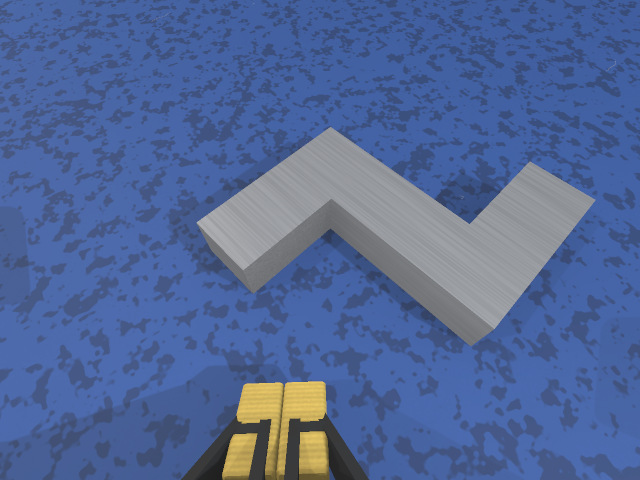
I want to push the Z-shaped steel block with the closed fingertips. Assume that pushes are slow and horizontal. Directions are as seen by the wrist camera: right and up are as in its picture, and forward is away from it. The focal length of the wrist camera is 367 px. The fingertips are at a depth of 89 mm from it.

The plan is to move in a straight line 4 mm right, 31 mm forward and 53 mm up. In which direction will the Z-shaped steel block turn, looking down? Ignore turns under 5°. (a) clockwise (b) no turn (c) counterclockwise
a

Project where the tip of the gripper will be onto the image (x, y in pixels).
(307, 190)

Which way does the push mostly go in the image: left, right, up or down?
up
